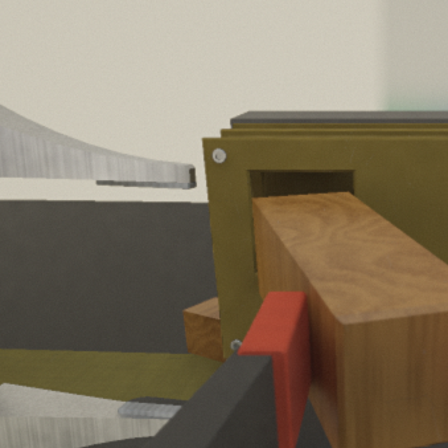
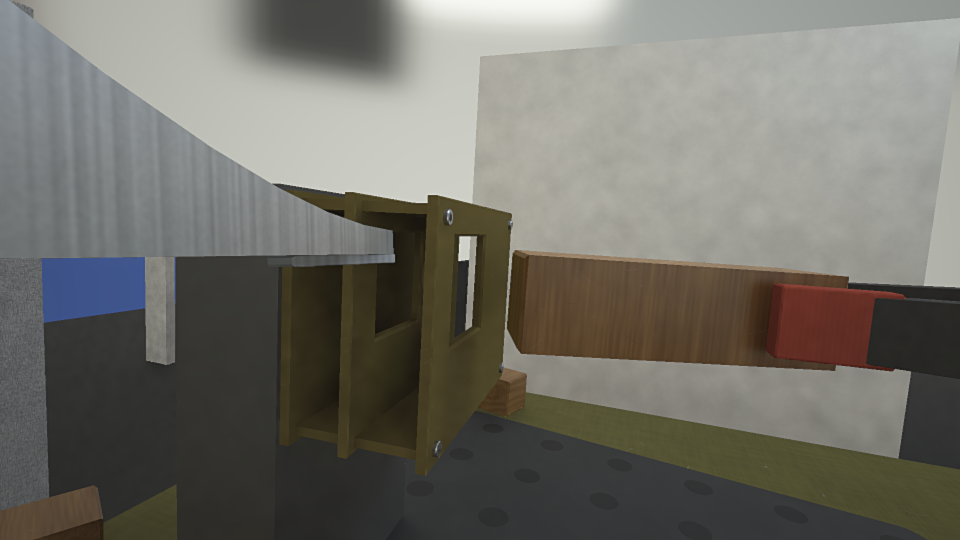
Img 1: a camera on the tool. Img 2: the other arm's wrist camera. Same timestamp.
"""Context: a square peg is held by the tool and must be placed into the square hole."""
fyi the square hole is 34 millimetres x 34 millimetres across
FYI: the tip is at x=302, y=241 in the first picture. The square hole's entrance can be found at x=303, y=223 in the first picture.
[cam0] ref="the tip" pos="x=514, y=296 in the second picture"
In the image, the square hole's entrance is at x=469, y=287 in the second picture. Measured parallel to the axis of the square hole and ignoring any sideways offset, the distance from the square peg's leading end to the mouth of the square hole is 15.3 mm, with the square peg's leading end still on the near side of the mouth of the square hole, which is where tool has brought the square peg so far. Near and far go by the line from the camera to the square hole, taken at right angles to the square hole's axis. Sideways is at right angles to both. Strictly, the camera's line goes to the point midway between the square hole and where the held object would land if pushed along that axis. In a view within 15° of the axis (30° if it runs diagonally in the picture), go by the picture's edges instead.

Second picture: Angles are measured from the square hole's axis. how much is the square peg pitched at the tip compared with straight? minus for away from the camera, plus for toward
+19°
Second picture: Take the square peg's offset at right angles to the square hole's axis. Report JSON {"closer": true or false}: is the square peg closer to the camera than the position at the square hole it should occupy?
{"closer": false}
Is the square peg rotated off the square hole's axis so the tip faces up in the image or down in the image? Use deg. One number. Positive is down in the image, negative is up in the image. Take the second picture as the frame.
2
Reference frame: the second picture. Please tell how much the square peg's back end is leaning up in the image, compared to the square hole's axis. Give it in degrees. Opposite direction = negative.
2
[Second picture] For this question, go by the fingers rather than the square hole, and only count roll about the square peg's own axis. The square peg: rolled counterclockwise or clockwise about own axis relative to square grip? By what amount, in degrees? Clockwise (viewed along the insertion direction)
0°
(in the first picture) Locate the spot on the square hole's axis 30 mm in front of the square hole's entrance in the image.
x=291, y=247
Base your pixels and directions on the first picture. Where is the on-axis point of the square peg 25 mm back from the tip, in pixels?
x=320, y=264
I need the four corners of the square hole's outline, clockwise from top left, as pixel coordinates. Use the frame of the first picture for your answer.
x=249, y=172, x=353, y=172, x=355, y=272, x=256, y=272
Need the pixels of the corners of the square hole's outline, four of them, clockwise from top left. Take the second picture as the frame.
x=455, y=236, x=485, y=236, x=480, y=327, x=449, y=349
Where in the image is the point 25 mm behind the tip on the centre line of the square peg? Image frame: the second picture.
x=588, y=301
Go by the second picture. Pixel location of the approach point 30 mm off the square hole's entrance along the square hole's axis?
x=559, y=295
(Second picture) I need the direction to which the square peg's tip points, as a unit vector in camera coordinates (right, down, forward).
[-1.00, -0.07, -0.06]
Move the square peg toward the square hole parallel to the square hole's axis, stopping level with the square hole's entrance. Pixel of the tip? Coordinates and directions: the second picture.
x=470, y=292
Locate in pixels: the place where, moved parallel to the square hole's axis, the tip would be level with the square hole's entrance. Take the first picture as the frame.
x=308, y=229
